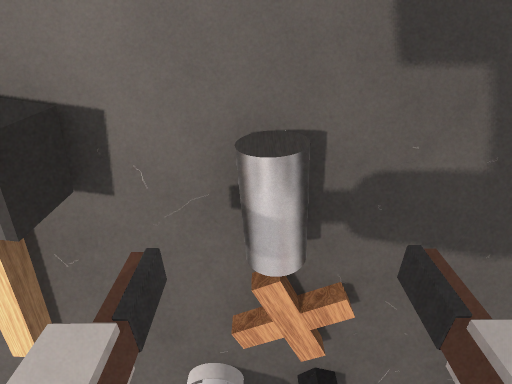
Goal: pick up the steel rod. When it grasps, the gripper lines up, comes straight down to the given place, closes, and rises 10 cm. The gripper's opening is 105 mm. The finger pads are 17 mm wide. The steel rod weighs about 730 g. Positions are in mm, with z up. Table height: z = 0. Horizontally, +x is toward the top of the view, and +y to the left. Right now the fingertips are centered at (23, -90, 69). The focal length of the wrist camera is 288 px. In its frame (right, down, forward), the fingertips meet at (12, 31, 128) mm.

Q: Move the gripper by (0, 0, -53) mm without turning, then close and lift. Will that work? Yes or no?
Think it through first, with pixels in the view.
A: Open fingertips: (187, 201) and (362, 198)
Their height above the table: 16 mm
Way in: clear.
The fingers overlap it by 24 mm from their tips.
Width at the pads: 39 mm
Once gripped, the pads press on it head-on.
Weight: about 730 g
Center of mass: (274, 204), 1 mm horizontally from the middle of where it's gripped
The pads can hold that.
Answer: Yes

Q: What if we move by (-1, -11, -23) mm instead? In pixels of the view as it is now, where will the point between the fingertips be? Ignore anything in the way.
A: (300, 232)

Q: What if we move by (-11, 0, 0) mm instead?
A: (281, 281)

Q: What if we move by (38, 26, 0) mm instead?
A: (217, 189)

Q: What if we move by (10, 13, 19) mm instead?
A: (252, 280)
